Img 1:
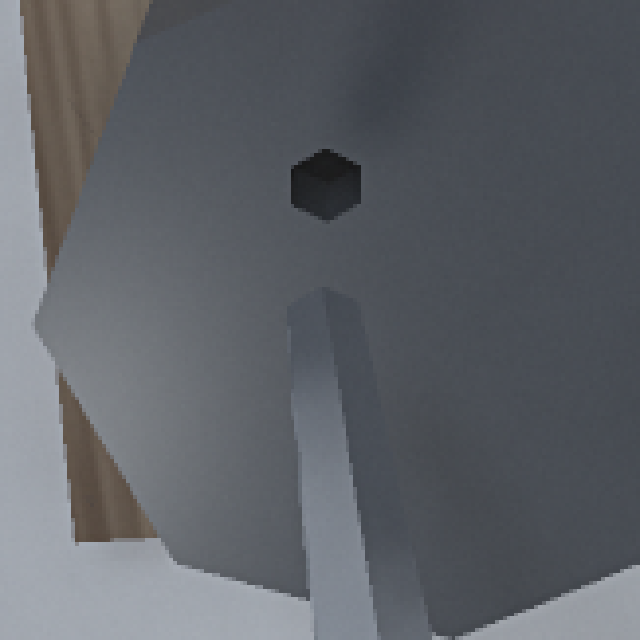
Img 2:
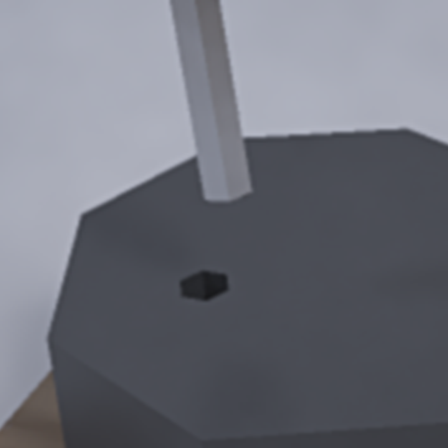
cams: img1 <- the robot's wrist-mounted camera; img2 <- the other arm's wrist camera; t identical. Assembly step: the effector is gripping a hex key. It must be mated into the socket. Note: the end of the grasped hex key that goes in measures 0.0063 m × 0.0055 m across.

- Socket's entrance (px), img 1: (326, 185)
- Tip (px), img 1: (322, 322)
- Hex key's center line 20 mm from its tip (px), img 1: (342, 453)
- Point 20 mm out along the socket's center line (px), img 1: (323, 309)
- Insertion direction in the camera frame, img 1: [-0.09, -0.30, 0.95]
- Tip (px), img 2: (228, 193)
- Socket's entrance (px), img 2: (204, 285)
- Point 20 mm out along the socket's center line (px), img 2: (189, 144)
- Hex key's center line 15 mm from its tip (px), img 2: (207, 74)
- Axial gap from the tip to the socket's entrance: 14.2 mm
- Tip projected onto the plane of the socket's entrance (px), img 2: (237, 292)
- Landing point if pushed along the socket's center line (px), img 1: (324, 234)
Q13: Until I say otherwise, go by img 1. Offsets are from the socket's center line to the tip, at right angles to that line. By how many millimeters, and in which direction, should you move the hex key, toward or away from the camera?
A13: 4.6 mm toward the camera
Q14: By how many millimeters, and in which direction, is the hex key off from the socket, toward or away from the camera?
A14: 4.6 mm away from the camera
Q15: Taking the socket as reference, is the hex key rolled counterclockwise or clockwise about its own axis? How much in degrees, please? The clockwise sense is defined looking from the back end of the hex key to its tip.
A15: 0°
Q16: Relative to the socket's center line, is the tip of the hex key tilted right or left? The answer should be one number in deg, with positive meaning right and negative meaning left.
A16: -4
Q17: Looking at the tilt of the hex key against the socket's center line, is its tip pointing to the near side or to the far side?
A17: Far side
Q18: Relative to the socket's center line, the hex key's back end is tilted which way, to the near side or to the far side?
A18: Near side
